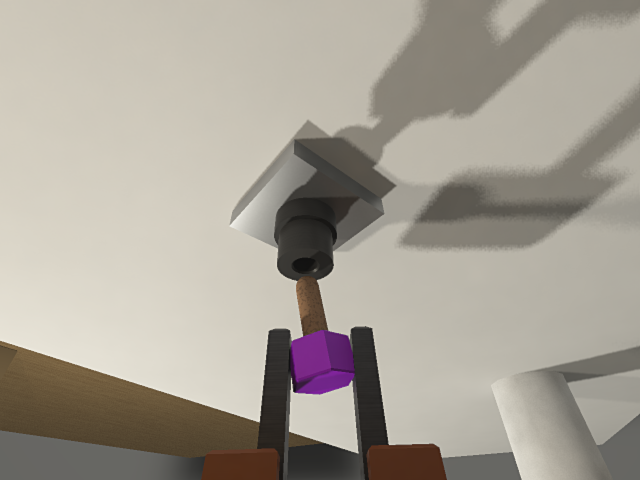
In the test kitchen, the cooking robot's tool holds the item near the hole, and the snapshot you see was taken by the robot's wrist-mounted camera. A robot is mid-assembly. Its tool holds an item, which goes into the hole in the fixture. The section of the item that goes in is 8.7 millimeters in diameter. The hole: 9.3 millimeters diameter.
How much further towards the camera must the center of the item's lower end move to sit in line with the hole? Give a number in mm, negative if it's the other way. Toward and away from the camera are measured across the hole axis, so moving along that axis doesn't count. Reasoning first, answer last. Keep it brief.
Leading end at [305, 278], hole at [305, 266]
Gap along the axis ≈ 2.9 mm
Pushed straight in, it lands at [305, 272]
Its miss has a component of 5.9 px further from the camera
Scale that way ≈ 1.51 px/mm
Offset = 5.9 / 1.51 = 3.9 mm
Answer: +3.9

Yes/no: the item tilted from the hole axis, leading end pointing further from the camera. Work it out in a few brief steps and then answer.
Leading end at [305, 278]
30 mm back along its center line: [319, 353]
If it were straight, that would be at [304, 356]
The difference has a component of 1.4 px nearer to the camera
At about 1.17 px/mm, that's 1.4 / 1.17 = 1.2 mm
Its rear end leans asin(1.2 / 30) = 2° that way, so its leading end points further from the camera
Answer: yes

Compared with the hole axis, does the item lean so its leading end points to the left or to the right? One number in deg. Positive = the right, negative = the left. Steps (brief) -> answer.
Leading end at [305, 278]
30 mm back along its center line: [319, 353]
If it were straight, that would be at [304, 356]
The difference has a component of 14.6 px to the right
At about 3.11 px/mm, that's 14.6 / 3.11 = 4.7 mm
Its rear end leans asin(4.7 / 30) = 9° that way, so its leading end points to the left
Answer: -9

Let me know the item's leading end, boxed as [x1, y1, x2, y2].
[300, 275, 310, 281]

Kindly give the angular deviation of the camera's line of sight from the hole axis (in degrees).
54

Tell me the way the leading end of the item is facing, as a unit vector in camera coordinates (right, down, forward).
[-0.18, -0.74, 0.65]

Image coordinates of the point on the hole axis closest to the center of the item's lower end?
[305, 272]
